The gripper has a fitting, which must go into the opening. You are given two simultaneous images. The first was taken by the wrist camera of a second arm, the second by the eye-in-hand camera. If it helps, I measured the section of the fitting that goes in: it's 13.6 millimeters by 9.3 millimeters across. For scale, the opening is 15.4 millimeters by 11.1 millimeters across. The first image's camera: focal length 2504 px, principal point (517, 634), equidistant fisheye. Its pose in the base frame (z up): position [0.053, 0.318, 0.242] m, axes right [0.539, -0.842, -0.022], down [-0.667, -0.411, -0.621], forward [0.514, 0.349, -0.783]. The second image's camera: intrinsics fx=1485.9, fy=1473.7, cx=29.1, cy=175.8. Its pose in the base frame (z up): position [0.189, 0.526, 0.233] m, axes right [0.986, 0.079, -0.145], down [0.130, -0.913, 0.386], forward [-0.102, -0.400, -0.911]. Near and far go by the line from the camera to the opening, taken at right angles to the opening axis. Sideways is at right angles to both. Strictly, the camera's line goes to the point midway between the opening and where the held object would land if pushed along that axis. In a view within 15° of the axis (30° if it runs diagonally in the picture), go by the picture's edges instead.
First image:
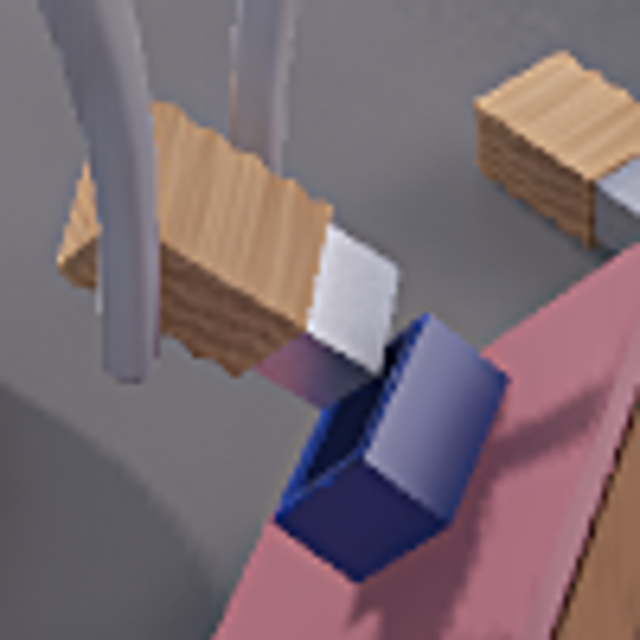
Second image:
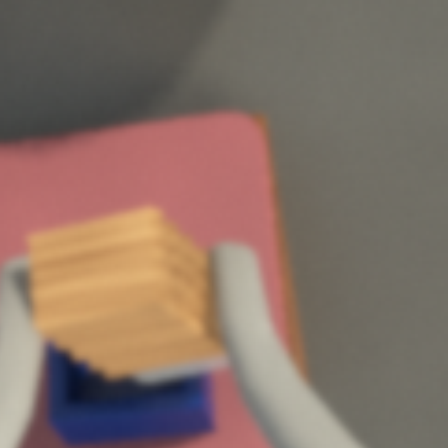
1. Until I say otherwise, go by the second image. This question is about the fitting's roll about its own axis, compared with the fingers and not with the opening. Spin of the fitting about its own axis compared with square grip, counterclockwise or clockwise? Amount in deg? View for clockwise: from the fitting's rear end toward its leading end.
1° counterclockwise
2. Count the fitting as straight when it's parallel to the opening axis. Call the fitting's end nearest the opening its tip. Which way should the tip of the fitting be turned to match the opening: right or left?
Left
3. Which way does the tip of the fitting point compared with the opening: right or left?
Right
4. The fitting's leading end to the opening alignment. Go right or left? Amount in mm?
9.0 mm left
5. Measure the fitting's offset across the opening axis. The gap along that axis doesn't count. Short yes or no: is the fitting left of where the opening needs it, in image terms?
No
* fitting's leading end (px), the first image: (362, 340)
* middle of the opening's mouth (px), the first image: (347, 415)
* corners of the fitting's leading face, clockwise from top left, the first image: (345, 308), (399, 273), (380, 374), (325, 408)
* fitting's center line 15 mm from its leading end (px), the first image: (245, 268)
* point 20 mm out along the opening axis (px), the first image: (189, 294)
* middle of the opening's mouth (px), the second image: (121, 355)
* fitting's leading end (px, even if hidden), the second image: (191, 340)
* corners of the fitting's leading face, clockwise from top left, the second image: (142, 317), (235, 298), (243, 364), (148, 381)
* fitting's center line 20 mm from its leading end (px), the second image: (132, 298)
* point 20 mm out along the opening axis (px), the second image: (88, 299)
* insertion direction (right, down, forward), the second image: [0.25, 0.44, 0.86]
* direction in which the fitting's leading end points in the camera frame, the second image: [0.44, 0.34, 0.83]
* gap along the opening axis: 1.7 mm
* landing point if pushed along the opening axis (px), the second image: (193, 344)
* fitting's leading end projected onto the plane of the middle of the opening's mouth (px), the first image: (375, 351)
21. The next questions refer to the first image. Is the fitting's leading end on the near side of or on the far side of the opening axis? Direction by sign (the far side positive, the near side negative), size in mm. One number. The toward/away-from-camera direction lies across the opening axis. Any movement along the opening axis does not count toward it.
+6.7
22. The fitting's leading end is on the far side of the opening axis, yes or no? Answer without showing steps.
yes
